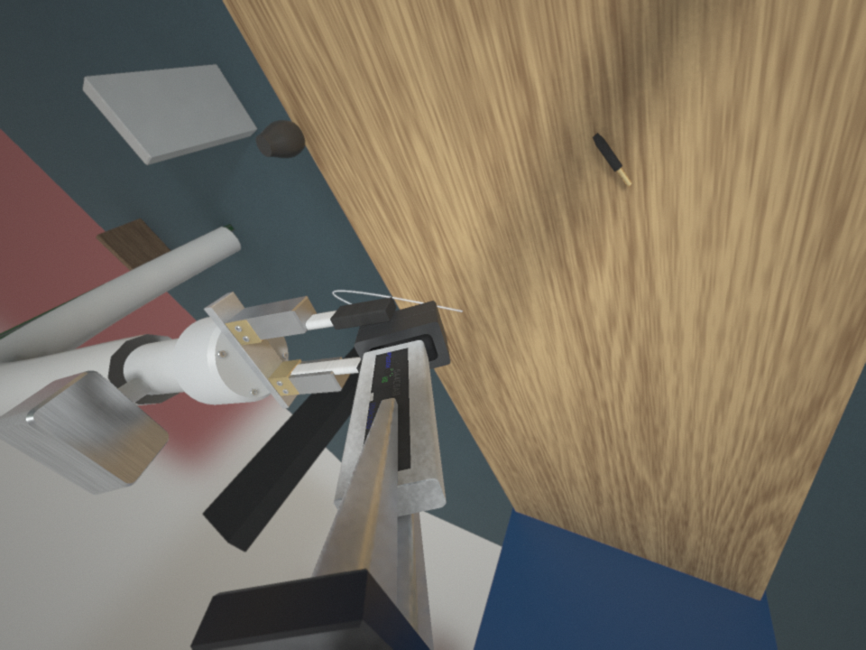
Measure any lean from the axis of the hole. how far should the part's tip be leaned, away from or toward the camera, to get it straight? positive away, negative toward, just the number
-2.2°

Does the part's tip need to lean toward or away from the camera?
It needs to lean toward the camera.

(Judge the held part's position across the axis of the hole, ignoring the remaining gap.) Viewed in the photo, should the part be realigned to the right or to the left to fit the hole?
Right

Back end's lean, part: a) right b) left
a

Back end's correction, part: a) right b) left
b

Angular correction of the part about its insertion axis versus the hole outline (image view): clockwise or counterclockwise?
counterclockwise

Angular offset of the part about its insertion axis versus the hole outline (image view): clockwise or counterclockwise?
clockwise

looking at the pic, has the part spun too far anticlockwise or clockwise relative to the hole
clockwise

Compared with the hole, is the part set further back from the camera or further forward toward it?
Further back

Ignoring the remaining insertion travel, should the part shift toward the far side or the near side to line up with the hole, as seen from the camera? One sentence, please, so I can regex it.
It should shift toward the near side.

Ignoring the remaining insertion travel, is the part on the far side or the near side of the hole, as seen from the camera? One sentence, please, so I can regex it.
It is on the far side.
